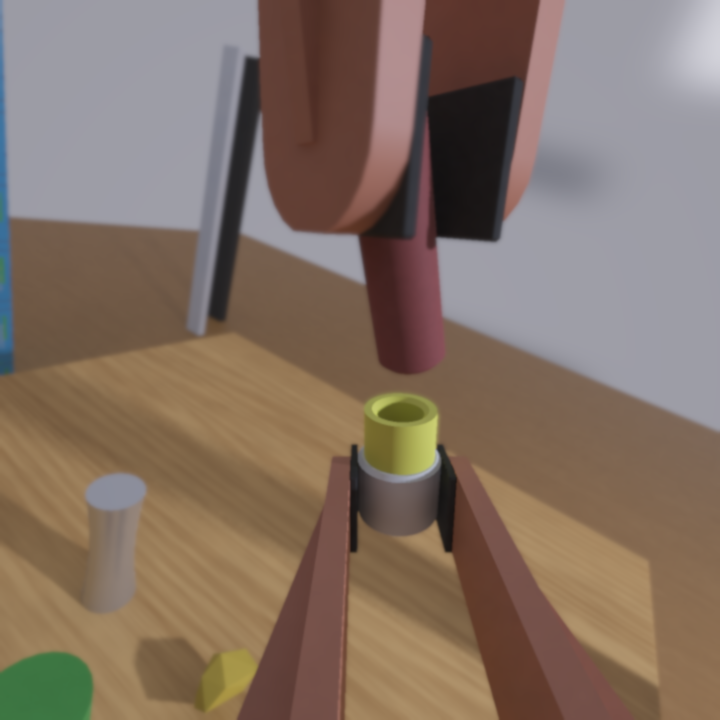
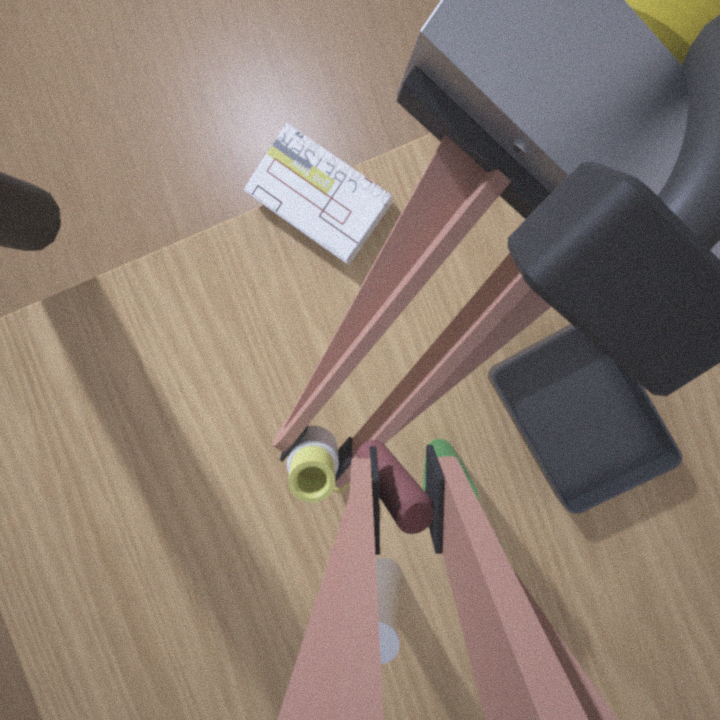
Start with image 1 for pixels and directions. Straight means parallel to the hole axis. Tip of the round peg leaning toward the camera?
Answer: No
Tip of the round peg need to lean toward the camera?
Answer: Yes
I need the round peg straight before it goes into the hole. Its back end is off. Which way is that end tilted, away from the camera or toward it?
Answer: Toward the camera.
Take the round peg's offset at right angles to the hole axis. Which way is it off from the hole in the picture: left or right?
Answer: Right
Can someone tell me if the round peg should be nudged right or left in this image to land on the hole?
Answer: It should be nudged left.
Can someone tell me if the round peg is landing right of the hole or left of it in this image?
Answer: It's landing right of it.
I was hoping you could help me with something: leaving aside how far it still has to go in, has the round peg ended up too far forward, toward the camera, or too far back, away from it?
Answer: forward
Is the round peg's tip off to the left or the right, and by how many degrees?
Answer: The right, 8°
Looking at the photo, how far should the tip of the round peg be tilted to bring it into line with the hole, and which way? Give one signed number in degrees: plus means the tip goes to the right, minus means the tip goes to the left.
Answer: -8°
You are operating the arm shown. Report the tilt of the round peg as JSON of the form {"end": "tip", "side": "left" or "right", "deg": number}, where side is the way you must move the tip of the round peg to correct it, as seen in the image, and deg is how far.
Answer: {"end": "tip", "side": "left", "deg": 8}
